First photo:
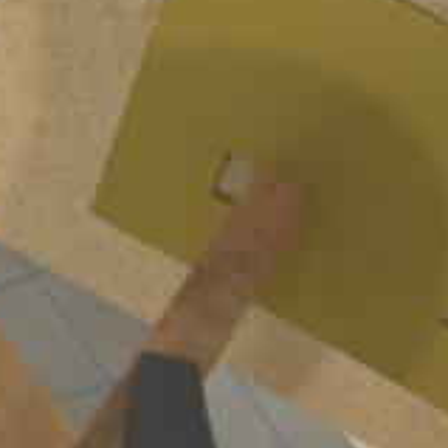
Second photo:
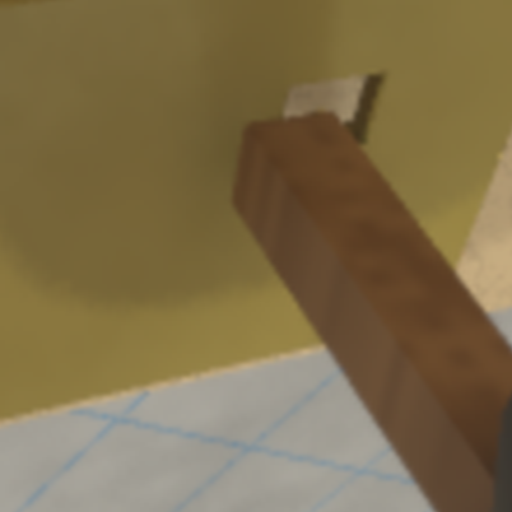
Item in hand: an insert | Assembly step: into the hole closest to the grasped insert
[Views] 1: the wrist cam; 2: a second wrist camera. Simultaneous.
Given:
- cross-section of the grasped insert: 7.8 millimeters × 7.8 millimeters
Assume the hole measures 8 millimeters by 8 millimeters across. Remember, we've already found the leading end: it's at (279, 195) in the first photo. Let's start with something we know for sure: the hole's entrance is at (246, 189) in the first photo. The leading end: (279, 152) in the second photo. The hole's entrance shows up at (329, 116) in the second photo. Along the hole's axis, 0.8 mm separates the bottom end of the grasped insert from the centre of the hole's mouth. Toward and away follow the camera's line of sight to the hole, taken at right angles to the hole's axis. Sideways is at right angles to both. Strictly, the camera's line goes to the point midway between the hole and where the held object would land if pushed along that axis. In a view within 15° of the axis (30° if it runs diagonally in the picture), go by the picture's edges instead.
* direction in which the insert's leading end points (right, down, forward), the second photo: [-0.50, -0.68, 0.53]
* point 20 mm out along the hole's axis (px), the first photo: (189, 275)
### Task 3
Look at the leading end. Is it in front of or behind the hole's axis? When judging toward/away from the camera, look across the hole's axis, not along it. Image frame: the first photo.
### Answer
in front
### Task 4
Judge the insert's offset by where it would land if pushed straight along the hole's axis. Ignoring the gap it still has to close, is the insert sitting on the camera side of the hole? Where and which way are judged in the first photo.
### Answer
Yes
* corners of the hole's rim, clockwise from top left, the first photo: (229, 152), (284, 182), (262, 225), (209, 196)
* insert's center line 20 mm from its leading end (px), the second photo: (392, 314)
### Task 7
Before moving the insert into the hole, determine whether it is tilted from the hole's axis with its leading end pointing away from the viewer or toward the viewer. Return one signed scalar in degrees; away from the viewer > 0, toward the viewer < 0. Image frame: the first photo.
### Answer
-11
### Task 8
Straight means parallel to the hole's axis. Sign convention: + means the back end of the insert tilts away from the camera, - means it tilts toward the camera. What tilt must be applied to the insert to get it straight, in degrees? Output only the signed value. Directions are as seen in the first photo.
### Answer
-11
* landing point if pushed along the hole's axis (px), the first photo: (281, 192)
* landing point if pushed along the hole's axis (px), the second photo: (275, 145)
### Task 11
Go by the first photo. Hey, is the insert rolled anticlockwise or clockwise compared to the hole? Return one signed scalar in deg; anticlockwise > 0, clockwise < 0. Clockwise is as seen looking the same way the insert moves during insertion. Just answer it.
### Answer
-3
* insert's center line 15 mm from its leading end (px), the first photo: (230, 272)
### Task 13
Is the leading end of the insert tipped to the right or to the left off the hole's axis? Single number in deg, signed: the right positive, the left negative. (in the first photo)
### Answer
+1
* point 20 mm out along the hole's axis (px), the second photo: (431, 310)
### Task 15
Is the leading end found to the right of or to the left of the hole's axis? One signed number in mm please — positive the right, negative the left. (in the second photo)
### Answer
-5
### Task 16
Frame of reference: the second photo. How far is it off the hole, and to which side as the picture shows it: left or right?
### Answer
5 mm to the left
